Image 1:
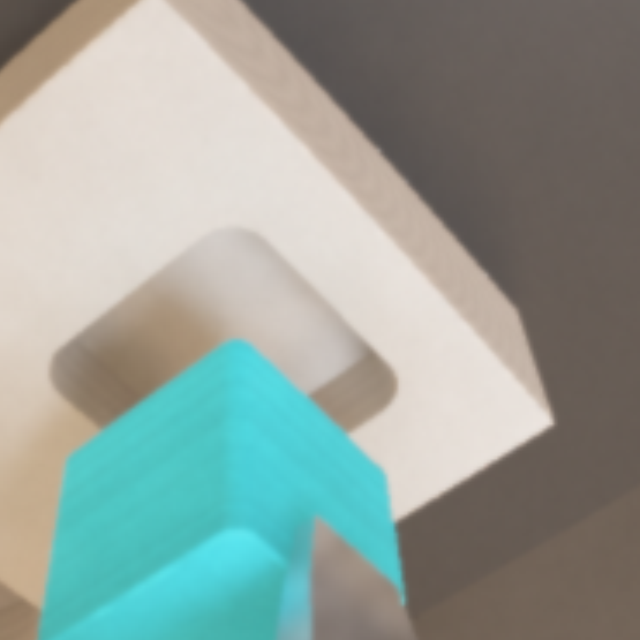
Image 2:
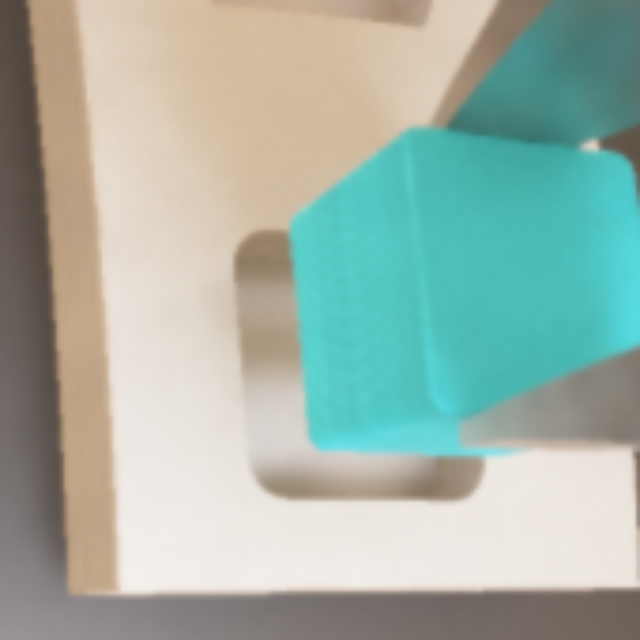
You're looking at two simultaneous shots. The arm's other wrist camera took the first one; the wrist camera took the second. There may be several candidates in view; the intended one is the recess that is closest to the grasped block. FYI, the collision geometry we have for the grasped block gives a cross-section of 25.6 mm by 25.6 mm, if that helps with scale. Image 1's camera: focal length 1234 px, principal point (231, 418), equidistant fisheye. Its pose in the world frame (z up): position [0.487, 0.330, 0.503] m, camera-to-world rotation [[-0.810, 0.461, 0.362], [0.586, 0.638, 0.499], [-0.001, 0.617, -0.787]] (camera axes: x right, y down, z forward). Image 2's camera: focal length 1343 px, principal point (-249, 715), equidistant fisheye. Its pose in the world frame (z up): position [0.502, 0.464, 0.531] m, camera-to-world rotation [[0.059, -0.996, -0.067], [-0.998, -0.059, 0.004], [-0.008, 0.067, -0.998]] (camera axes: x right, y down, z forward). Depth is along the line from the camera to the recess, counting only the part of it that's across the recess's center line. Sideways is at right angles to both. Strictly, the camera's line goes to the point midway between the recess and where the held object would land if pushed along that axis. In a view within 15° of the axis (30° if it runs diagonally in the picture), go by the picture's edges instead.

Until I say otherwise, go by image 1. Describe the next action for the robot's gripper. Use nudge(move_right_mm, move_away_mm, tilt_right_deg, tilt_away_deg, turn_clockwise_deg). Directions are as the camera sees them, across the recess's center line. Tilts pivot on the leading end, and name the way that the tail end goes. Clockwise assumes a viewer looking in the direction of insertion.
nudge(-0.4, -1.7, 0, 0, 0)
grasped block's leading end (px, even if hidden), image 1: (227, 469)
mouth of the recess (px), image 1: (223, 380)
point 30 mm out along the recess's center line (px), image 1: (222, 566)
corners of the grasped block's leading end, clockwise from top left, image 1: (63, 461), (238, 334), (389, 477), (217, 583)
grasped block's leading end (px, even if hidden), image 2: (405, 335)
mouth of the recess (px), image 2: (364, 365)
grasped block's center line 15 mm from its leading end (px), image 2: (473, 304)
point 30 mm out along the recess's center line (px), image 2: (493, 311)
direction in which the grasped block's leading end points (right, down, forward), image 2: [0.01, -0.06, 1.00]
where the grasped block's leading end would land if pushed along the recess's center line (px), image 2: (352, 358)
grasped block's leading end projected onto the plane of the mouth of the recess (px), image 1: (227, 392)

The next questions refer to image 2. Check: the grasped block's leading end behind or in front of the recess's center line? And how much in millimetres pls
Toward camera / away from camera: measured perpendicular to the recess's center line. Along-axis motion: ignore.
in front, 1.1 mm
